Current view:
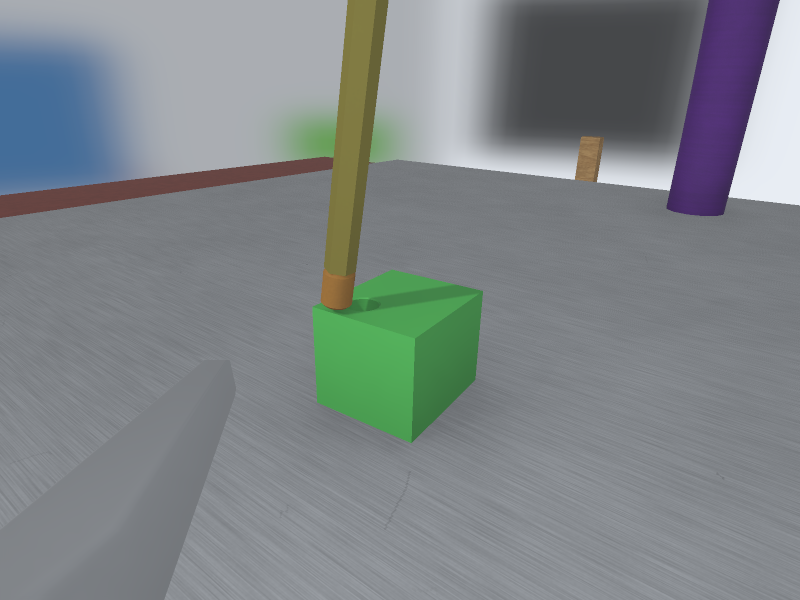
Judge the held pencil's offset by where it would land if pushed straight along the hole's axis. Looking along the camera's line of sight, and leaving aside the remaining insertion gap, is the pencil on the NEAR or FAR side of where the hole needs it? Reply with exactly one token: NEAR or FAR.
NEAR

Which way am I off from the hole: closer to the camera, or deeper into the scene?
Closer to the camera.

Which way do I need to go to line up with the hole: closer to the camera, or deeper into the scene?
Deeper into the scene.

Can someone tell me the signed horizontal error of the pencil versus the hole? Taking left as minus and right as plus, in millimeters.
-8.7 mm

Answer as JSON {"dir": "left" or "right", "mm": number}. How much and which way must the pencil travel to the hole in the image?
{"dir": "right", "mm": 8.7}

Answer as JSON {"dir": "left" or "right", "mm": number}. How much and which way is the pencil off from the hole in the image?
{"dir": "left", "mm": 8.7}

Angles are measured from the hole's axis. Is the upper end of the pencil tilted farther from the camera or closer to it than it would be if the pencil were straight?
closer

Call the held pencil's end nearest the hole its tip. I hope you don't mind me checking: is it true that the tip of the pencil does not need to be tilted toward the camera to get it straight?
No

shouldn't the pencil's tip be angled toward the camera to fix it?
yes

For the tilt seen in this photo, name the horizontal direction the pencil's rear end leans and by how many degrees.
Right, 7.0°
